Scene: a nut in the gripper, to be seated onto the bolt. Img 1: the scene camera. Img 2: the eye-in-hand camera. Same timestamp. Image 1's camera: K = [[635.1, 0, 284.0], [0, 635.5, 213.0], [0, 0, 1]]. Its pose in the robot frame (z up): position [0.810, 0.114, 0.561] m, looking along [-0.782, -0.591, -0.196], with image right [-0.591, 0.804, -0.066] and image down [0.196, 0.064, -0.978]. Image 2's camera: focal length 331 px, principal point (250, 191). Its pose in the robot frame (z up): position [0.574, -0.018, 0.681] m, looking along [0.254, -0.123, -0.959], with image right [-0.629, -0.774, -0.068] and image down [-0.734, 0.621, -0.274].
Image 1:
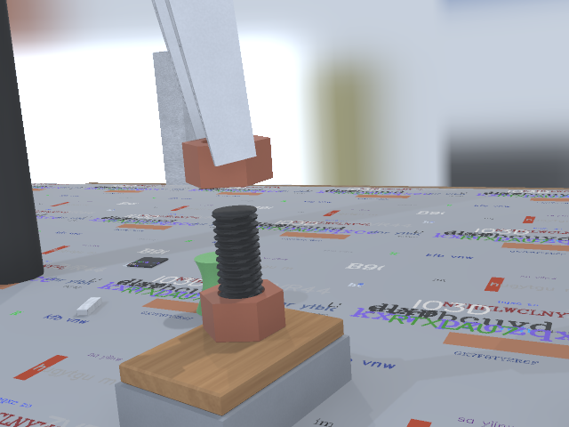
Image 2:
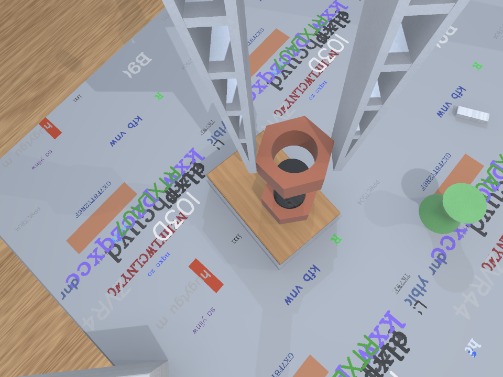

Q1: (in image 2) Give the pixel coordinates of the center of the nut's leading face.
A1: (293, 164)
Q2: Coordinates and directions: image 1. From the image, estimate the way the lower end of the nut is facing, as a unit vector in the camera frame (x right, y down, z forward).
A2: [0.06, 0.97, 0.23]
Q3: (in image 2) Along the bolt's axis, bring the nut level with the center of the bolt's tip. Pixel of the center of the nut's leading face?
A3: (292, 172)
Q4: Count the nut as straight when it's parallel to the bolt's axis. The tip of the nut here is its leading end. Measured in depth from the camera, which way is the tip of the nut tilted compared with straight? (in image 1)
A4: Away from the camera
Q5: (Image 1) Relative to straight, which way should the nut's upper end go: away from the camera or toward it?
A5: Its upper end should go away from the camera.
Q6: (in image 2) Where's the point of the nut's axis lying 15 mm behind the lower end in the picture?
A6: (294, 153)
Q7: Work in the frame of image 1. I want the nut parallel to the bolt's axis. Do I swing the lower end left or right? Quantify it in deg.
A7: 0 deg
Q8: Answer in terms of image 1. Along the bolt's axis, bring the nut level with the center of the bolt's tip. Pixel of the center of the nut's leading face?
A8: (231, 209)
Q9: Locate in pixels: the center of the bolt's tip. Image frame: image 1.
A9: (234, 209)
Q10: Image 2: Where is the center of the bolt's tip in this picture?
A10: (292, 174)
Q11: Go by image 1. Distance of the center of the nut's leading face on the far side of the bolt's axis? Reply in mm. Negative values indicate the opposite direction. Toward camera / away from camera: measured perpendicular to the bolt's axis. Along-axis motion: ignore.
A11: -0.1
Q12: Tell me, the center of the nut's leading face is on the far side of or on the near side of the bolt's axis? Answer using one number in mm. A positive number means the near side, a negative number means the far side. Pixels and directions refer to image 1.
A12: 0.1
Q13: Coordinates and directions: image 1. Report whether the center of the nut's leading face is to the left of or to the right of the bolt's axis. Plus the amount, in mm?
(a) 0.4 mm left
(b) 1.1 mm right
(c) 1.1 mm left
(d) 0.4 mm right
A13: c
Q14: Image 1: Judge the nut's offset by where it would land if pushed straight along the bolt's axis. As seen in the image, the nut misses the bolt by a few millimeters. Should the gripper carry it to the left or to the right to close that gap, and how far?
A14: To the right, 1.1 mm
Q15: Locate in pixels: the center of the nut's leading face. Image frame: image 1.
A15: (229, 180)
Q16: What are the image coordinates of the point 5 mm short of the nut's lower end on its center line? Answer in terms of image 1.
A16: (228, 168)
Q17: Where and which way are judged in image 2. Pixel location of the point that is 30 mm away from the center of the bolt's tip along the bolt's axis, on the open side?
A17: (295, 153)
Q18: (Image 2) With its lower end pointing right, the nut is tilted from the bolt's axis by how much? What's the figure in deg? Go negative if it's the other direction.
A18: 2
